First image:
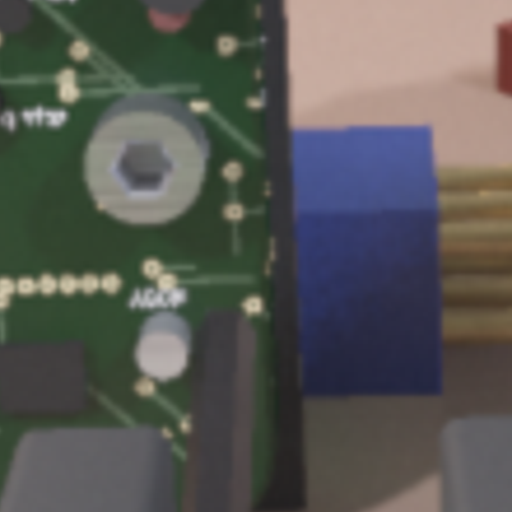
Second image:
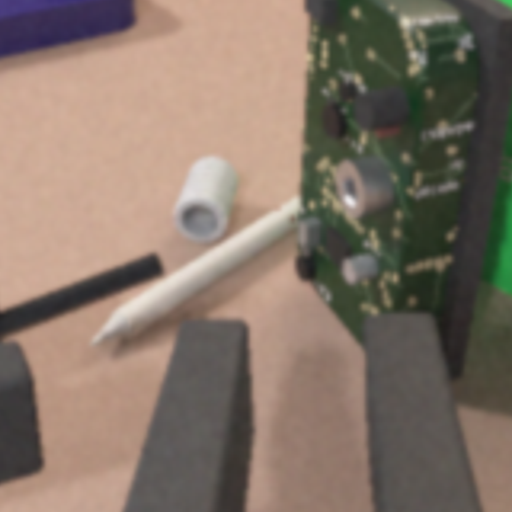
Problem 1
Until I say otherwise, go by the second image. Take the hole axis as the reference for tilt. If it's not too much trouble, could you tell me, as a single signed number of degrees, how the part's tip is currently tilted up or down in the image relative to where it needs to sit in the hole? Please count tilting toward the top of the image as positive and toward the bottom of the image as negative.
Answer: +8°

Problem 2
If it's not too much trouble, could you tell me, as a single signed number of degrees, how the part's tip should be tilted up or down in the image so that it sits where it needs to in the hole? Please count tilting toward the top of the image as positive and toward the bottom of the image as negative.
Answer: -8°

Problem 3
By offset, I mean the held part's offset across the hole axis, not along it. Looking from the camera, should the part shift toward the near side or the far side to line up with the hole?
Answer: Far side

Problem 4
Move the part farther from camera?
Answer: Yes

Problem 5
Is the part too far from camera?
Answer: No

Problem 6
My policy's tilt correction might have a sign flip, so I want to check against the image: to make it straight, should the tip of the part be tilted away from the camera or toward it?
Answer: The tip should be tilted away from the camera.

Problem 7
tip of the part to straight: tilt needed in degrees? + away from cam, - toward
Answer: +5°

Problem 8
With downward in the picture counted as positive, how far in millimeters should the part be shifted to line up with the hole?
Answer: -6 mm

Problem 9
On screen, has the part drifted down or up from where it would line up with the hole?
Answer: Down
